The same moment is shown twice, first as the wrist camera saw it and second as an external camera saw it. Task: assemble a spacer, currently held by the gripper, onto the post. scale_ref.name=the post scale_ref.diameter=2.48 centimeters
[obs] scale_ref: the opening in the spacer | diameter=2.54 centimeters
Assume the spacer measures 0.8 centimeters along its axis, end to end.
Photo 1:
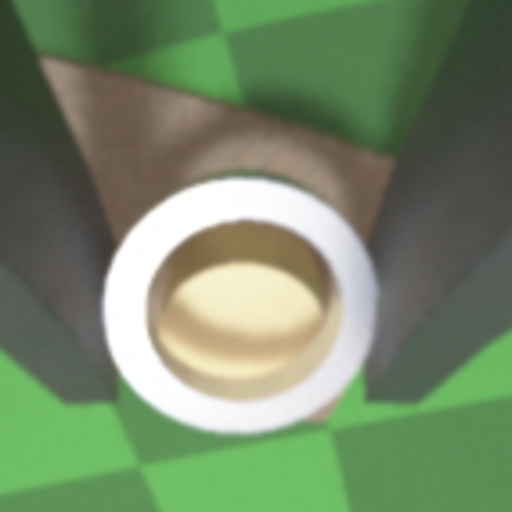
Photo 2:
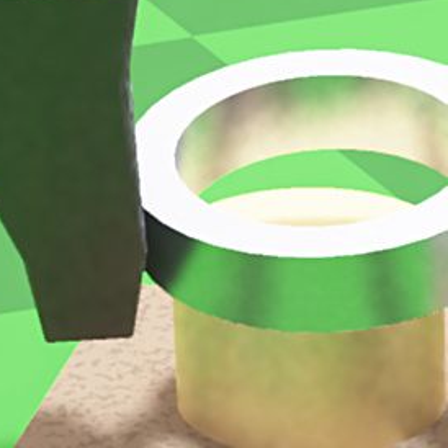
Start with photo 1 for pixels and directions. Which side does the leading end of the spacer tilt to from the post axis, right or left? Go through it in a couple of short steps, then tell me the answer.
Leading end at (239, 292)
10 mm back along its center line: (244, 320)
If it were straight, that would be at (239, 334)
The difference has a component of 4.8 px right
At about 8.14 px/mm, that's 4.8 / 8.14 = 0.6 mm
Its back end leans asin(0.6 / 10) = 3° that way, so its leading end points left
Answer: Left

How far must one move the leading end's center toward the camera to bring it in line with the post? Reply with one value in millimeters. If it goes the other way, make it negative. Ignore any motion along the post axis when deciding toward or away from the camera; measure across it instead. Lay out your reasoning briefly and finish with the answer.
Photo 1: leading end at (239, 292), post at (242, 337)
Photo 2: leading end at (326, 223), post at (305, 237)
Let g be the gap along the axis, d the offset away from photo 1's camera, and s the offset to the right in photo 1
s ≈ -0.4 mm
In photo 1 it looks -6.1 mm out along the axis: 0.56 g + 0.83 d = -6.1
In photo 2 it looks 1.1 mm out along the axis: 0.93 g + 0.37 d - 0.05 s = 1.1
Solving: g = 5.6 mm, d = -11.1 mm
Answer: -11.1

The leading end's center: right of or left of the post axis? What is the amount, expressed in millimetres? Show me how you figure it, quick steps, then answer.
Leading end at (239, 292), post at (242, 337)
Gap along the axis ≈ 5.8 mm
Pushed straight on, it lands at (239, 271)
Its miss has a component of 3.0 px left
Scale that way ≈ 6.98 px/mm
Offset = 3.0 / 6.98 = 0.4 mm
Answer: Left, 0.4 mm

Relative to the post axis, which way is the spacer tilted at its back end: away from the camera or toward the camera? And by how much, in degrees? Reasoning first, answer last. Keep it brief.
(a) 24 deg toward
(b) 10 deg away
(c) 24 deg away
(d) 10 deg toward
Leading end at (239, 292)
10 mm back along its center line: (244, 320)
If it were straight, that would be at (239, 334)
The difference has a component of 12.4 px toward the camera
At about 6.74 px/mm, that's 12.4 / 6.74 = 1.8 mm
Its back end leans asin(1.8 / 10) = 10° that way, so its leading end points away from the camera
Answer: d
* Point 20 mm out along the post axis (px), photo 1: (242, 426)
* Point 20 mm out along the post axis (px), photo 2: (298, 30)
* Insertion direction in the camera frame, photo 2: [0.09, 0.95, 0.31]
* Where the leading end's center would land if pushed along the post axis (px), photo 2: (328, 284)

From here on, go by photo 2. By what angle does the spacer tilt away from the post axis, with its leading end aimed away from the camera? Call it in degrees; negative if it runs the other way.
11

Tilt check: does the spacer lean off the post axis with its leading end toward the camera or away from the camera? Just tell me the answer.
Away
